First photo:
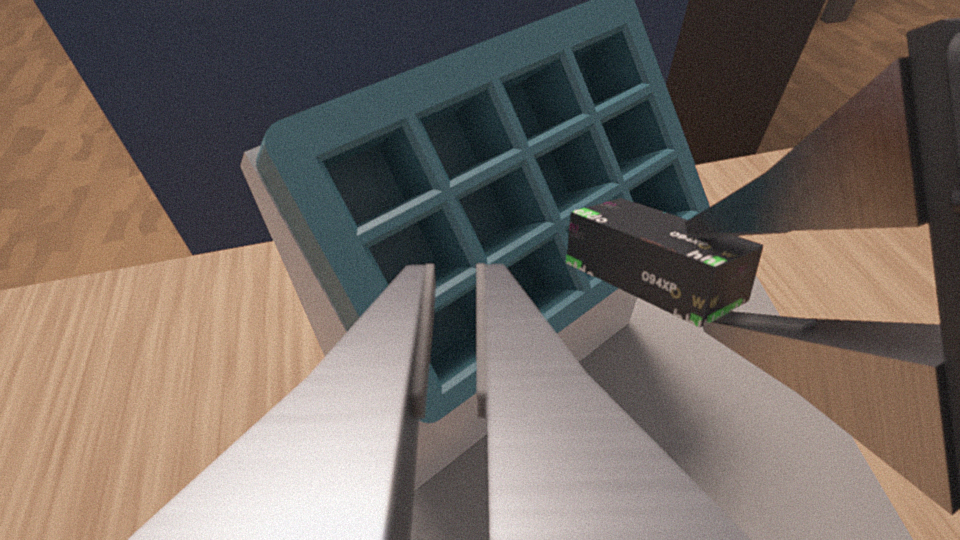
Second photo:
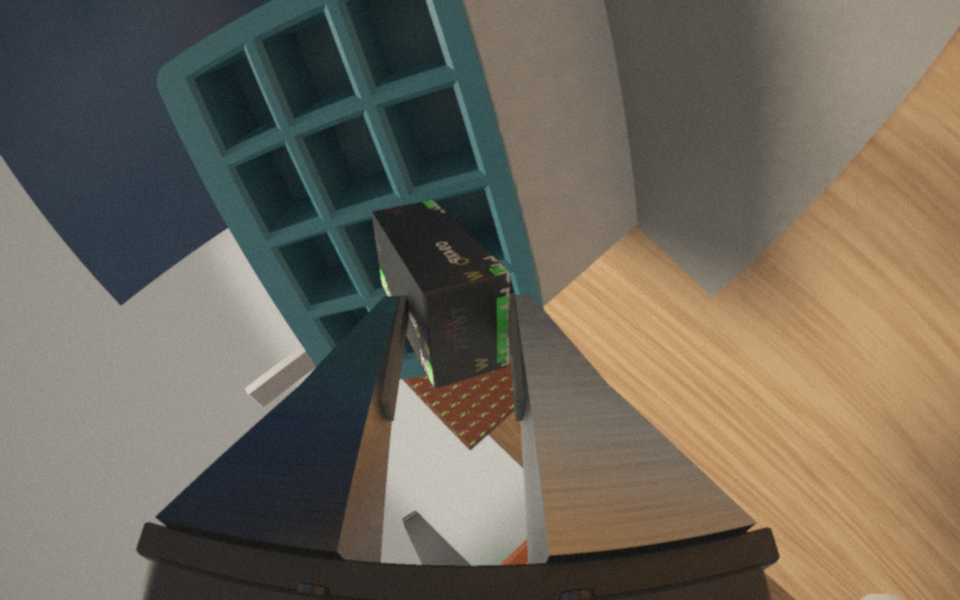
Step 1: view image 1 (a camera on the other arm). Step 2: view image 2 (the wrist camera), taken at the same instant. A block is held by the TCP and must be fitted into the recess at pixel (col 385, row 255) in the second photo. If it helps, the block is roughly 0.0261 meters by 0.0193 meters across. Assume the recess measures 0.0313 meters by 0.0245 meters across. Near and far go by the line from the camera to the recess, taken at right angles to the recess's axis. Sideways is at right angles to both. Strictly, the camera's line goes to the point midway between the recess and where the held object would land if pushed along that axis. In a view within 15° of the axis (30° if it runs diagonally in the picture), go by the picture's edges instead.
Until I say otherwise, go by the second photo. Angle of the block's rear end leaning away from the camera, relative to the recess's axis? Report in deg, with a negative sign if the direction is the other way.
-15

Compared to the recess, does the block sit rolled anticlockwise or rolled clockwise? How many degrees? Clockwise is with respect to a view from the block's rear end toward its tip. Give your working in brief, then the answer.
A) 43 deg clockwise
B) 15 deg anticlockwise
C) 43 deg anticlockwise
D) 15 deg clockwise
Across its tip, its midline runs from (378, 249) to (433, 237)
Matched to the recess, that would run from (380, 255) to (431, 231)
So it's rolled about 15° clockwise
Final answer: D

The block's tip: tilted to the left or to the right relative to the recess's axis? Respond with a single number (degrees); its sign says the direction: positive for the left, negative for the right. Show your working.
Tip at (406, 243)
50 mm back along its center line: (463, 324)
If it were straight, that would be at (377, 354)
The difference has a component of 73.0 px to the right
At about 4.34 px/mm, that's 73.0 / 4.34 = 16.8 mm
Its rear end leans asin(16.8 / 50) = 20° that way, so its tip points to the left
Final answer: 20

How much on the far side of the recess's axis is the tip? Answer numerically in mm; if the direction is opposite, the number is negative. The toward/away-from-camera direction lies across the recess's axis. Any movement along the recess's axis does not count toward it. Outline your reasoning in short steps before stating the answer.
The second photo: tip at (406, 243), recess at (385, 255)
The first photo: tip at (592, 229), recess at (507, 210)
Let g be the gap along the axis, d the offset away from the second photo's camera, and s the offset to the right in the second photo
s ≈ 5.6 mm
In the second photo it looks -5.6 mm out along the axis: 0.56 g + 0.83 d - 0.02 s = -5.6
In the first photo it looks 29.0 mm out along the axis: 0.52 g - 0.8 d - 0.31 s = 29.0
Solving: g = 24.0 mm, d = -22.8 mm
Final answer: -22.8

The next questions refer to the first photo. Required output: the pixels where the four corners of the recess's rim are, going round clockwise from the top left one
(461, 198), (524, 165), (549, 221), (489, 257)

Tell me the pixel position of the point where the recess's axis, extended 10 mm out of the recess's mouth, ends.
(520, 207)

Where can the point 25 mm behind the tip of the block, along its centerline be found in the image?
(649, 252)

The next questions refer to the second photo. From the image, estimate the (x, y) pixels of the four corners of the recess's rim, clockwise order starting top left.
(342, 229), (400, 212), (428, 279), (373, 292)

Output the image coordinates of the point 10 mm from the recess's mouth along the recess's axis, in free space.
(381, 269)

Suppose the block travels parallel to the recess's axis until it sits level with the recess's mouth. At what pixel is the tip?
(415, 209)

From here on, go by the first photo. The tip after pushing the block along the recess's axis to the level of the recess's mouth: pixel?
(554, 234)
